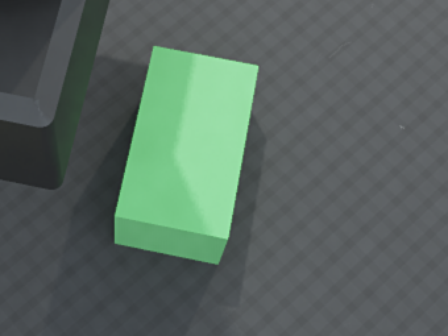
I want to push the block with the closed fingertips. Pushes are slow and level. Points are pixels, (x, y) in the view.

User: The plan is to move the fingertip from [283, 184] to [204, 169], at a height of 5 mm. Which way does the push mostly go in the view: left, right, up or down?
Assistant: left

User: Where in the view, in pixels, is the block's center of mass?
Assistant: [186, 155]

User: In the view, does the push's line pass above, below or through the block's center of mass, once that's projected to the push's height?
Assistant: Through it

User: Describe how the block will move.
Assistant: It slides along with almost no turn.
